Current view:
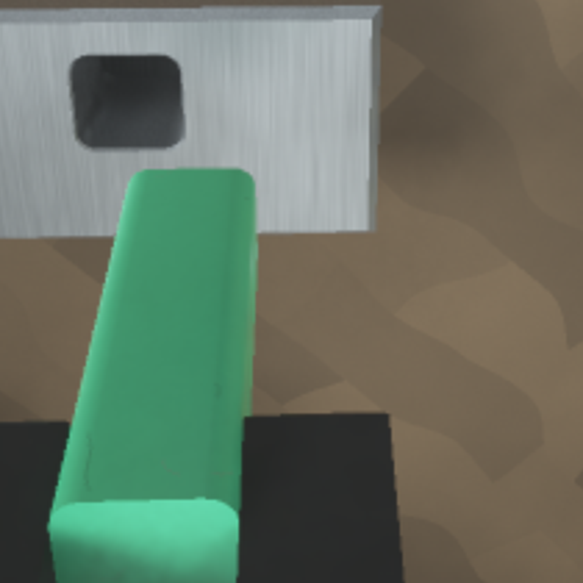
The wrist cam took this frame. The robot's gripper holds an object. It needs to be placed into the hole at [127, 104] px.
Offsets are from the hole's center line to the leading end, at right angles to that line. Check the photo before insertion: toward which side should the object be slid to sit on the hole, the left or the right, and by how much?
The left, 10 mm
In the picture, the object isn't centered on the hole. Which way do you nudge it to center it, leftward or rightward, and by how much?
Leftward, 10 mm
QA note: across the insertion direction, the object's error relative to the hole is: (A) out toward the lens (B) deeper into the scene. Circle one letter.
A
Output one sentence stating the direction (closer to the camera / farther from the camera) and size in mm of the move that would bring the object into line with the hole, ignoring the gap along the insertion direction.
Move it 3 mm farther from the camera.
